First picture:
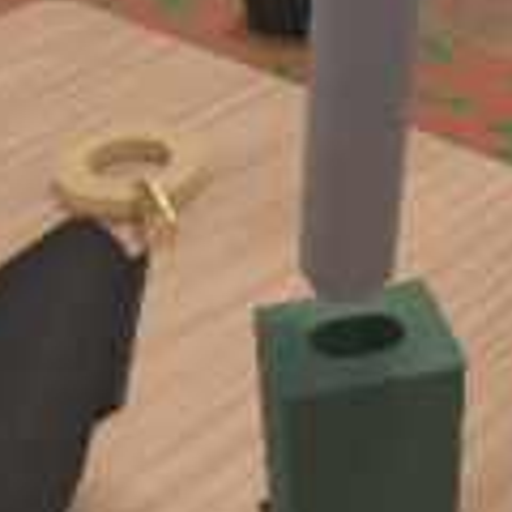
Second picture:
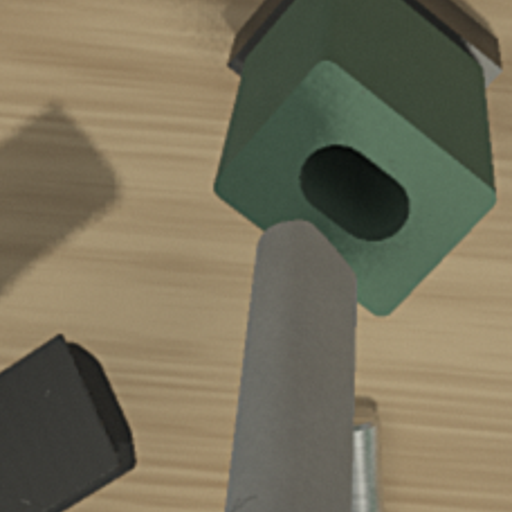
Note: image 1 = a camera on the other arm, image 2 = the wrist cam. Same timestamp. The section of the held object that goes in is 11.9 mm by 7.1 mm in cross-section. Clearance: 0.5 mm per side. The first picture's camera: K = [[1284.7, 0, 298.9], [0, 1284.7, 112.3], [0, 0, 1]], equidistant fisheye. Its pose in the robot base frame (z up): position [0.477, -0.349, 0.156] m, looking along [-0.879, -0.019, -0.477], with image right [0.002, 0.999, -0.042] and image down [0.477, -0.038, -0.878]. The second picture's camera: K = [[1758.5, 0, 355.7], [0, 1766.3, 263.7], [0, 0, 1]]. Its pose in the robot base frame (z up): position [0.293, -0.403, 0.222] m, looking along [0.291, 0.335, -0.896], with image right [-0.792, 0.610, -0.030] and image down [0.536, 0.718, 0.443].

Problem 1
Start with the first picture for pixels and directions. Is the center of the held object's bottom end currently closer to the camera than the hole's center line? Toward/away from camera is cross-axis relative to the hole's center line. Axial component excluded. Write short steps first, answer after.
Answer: The first picture: leading end at (344, 292), hole at (357, 335)
The second picture: leading end at (308, 247), hole at (354, 193)
Let g be the gap along the axis, d the offset away from the first picture's camera, and s the offset to the right in the first picture
s ≈ -1.5 mm
In the first picture it looks 5.4 mm out along the axis: 0.78 g + 0.62 d = 5.4
In the second picture it looks 5.8 mm out along the axis: 0.41 g - 0.59 d + 0.7 s = 5.8
Solving: g = 10.4 mm, d = -4.4 mm
So: Yes
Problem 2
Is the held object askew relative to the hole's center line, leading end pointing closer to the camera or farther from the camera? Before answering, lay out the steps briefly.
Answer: Leading end at (344, 292)
30 mm back along its center line: (360, 82)
If it were straight, that would be at (338, 76)
The difference has a component of 5.1 px closer to the camera
At about 4.07 px/mm, that's 5.1 / 4.07 = 1.3 mm
Its back end leans asin(1.3 / 30) = 2° that way, so its leading end points farther from the camera
So: Farther
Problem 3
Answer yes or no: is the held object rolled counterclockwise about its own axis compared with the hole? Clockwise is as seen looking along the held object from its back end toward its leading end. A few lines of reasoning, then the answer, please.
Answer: Across its leading end, its midline runs from (316, 291) to (372, 292)
Matched to the hole, that would run from (317, 295) to (371, 289)
So it's rolled about 12° clockwise
So: No
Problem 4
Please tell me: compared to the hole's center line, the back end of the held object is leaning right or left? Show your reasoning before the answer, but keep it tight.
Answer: Leading end at (344, 292)
30 mm back along its center line: (360, 82)
If it were straight, that would be at (338, 76)
The difference has a component of 22.2 px right
At about 8.94 px/mm, that's 22.2 / 8.94 = 2.5 mm
Its back end leans asin(2.5 / 30) = 5° that way, so its leading end points left
So: Right
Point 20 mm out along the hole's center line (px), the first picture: (354, 208)
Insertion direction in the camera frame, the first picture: [0.04, 0.88, 0.48]
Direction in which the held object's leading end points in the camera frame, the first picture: [-0.04, 0.86, 0.51]
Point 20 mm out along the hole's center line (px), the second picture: (348, 278)
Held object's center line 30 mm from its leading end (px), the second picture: (295, 425)
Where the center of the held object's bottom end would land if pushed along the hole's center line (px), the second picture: (313, 205)
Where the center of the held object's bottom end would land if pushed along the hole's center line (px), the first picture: (346, 356)
